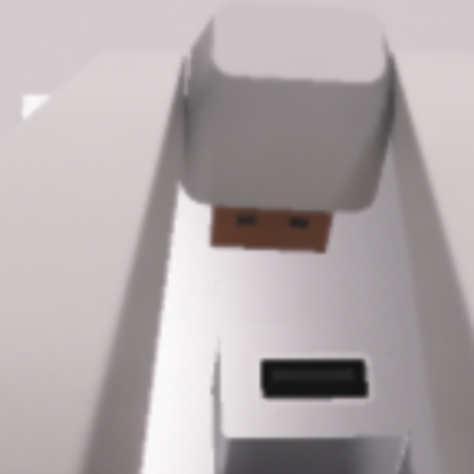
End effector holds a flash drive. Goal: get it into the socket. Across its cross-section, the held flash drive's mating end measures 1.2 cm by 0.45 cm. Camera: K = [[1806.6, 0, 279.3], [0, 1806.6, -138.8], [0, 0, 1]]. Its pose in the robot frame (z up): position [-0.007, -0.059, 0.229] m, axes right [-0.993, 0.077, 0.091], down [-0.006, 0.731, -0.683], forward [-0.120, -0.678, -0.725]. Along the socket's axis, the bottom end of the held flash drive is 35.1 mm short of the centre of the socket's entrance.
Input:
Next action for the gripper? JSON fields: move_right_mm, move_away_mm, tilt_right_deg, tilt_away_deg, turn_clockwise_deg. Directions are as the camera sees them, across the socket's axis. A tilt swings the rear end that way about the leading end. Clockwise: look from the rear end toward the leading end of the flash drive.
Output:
{"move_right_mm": 8.0, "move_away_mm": 3.7, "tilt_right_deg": 0, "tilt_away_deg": 0, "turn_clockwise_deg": -3}

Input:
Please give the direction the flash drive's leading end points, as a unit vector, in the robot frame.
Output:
[0.00, 0.00, -1.00]

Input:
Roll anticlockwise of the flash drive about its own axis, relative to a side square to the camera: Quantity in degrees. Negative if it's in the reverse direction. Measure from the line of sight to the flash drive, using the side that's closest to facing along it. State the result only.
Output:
8

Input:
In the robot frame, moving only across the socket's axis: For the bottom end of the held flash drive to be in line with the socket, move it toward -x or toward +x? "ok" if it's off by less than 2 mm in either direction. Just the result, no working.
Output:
-x

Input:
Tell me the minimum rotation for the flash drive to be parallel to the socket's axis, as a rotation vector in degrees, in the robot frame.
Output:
[0, 0, 0]

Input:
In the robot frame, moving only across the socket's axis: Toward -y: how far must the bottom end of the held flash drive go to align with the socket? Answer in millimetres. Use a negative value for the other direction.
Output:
2
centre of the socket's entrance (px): (314, 378)
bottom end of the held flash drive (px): (267, 232)
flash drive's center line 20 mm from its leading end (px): (286, 119)
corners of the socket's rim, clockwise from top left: (259, 358), (365, 358), (369, 399), (261, 399)
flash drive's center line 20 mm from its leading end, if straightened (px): (286, 119)
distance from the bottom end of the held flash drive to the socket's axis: 9 mm
